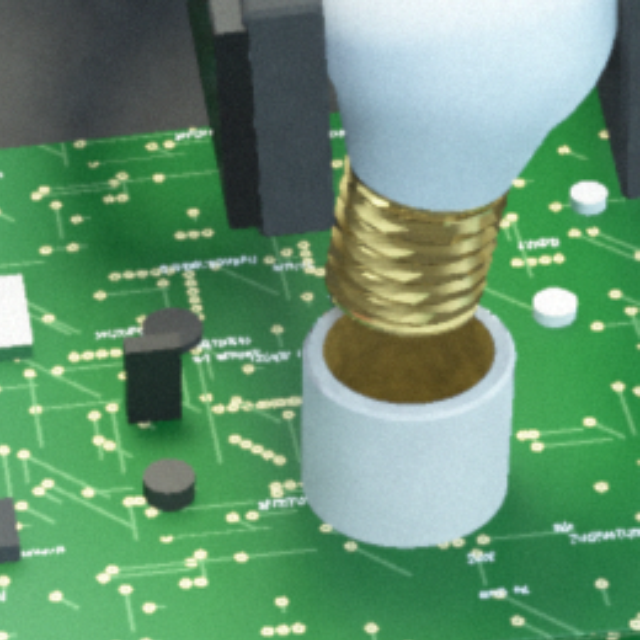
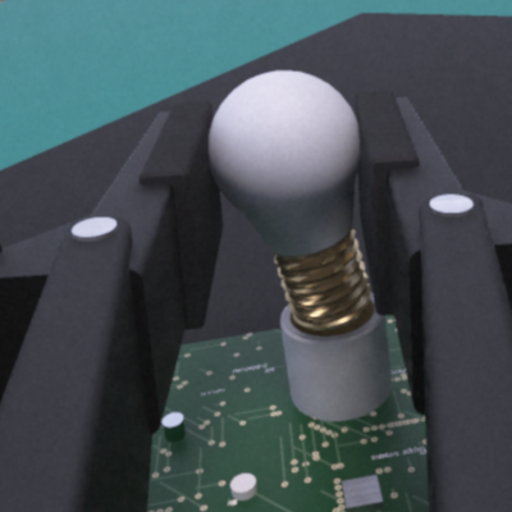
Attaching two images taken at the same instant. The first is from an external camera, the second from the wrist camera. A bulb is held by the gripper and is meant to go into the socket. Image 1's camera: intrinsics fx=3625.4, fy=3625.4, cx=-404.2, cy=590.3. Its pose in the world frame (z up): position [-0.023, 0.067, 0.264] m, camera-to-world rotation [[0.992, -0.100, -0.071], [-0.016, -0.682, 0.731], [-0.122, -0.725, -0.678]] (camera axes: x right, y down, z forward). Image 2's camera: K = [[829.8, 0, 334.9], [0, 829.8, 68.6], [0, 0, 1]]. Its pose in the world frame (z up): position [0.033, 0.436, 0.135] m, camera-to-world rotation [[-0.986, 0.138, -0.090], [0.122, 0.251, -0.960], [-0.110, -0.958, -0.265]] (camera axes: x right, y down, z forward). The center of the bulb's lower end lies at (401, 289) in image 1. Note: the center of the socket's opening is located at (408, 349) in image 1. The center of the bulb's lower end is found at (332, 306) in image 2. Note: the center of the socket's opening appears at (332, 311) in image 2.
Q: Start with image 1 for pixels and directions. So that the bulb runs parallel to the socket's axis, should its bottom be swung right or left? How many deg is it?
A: 8 deg right
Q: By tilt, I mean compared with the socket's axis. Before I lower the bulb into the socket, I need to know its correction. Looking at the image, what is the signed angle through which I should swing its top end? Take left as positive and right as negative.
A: 8°
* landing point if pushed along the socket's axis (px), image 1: (400, 320)
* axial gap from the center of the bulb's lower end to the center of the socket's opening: 3.4 mm
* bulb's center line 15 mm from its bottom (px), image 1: (433, 150)
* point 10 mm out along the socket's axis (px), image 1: (412, 258)
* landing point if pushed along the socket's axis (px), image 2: (335, 324)
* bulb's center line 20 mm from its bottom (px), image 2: (300, 199)
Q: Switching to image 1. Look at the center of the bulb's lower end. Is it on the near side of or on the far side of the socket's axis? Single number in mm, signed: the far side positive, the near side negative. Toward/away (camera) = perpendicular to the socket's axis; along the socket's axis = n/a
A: 4.0
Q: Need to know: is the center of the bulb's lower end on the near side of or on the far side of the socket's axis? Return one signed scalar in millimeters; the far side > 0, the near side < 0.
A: 4.0
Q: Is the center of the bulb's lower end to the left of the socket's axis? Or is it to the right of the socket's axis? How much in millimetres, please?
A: 0.8 mm left
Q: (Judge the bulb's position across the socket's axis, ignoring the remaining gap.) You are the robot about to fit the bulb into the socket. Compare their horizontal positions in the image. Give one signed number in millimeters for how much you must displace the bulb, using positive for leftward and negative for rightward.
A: -0.8 mm
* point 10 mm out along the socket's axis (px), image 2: (325, 259)
